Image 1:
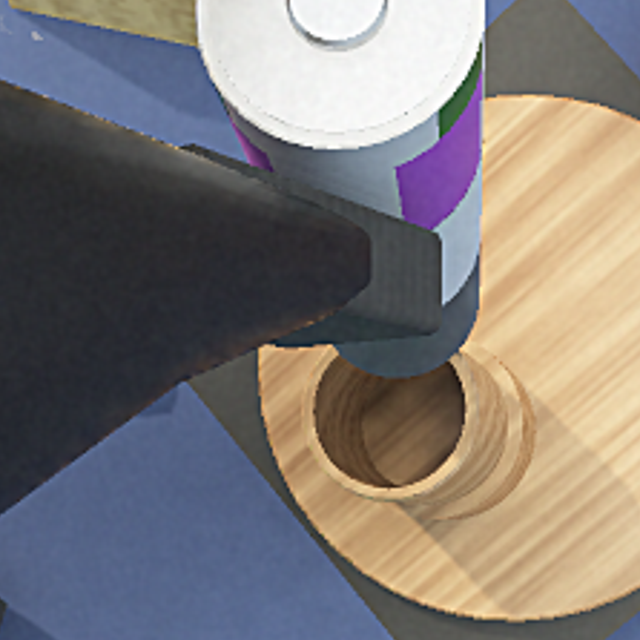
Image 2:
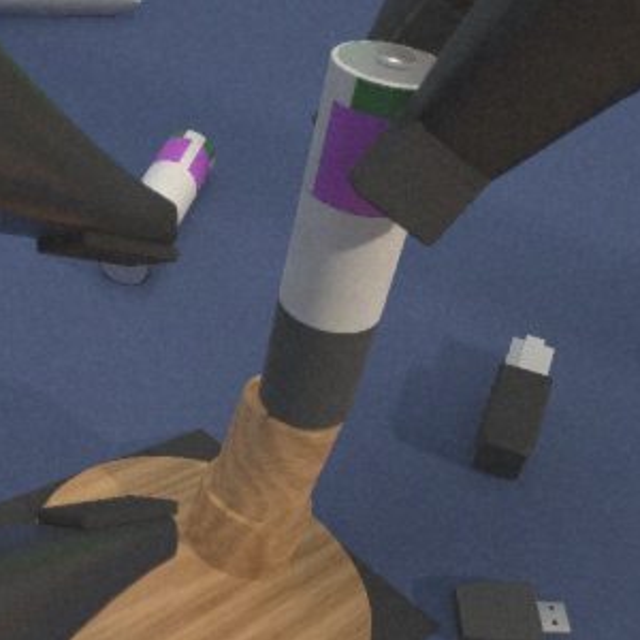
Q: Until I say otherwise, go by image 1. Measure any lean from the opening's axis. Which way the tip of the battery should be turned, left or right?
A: It should be turned to the right.

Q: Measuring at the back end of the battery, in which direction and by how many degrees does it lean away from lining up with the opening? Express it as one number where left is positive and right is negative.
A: -9°

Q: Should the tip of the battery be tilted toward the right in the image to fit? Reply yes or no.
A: yes

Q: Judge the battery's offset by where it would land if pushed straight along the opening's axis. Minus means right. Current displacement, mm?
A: -3.1 mm

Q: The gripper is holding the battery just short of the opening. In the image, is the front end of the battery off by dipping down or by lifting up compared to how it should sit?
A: down

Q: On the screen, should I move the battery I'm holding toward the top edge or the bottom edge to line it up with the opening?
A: bottom
